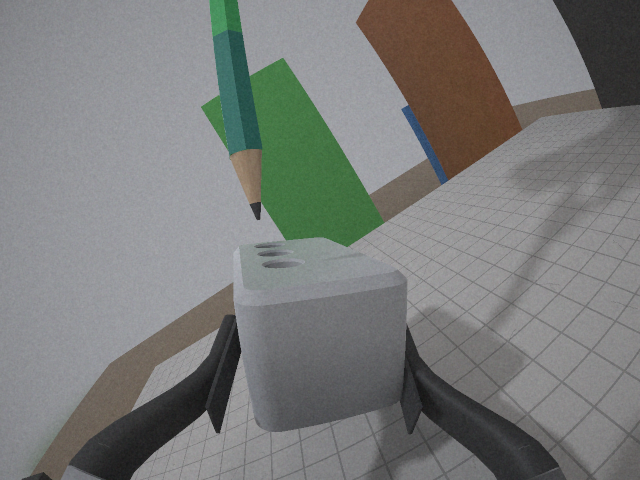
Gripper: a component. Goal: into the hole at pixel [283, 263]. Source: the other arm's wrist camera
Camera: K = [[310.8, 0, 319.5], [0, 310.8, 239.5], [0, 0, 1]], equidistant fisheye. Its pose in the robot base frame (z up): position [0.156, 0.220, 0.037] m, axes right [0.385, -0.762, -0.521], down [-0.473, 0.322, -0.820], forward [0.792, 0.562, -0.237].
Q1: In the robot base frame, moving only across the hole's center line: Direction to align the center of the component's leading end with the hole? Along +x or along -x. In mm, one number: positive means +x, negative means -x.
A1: +5.3
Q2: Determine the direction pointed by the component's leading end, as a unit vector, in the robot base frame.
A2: [-0.34, 0.18, -0.92]
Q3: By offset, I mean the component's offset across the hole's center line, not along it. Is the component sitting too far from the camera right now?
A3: No
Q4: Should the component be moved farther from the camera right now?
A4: Yes
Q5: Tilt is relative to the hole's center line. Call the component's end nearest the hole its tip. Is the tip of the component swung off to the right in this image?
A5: Yes.
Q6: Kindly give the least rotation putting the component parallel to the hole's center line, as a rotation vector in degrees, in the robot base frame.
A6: [10, 0, -3]
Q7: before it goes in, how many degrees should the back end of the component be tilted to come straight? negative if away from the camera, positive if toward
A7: +6.7°
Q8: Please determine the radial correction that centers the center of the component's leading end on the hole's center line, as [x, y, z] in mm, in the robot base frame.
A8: [5.3, -1.2, -2.5]
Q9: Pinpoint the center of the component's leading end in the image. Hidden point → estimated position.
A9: [258, 219]
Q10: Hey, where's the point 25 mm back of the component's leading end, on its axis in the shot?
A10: [239, 117]
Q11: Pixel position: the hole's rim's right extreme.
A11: [302, 261]
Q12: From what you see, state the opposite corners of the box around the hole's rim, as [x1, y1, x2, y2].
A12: [264, 259, 302, 267]
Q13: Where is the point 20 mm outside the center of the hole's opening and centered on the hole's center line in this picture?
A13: [277, 180]
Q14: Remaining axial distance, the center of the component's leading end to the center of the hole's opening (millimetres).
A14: 11.1 mm
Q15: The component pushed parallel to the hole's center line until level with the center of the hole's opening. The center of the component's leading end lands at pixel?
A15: [262, 267]
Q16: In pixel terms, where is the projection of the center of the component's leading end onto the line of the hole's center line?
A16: [279, 217]
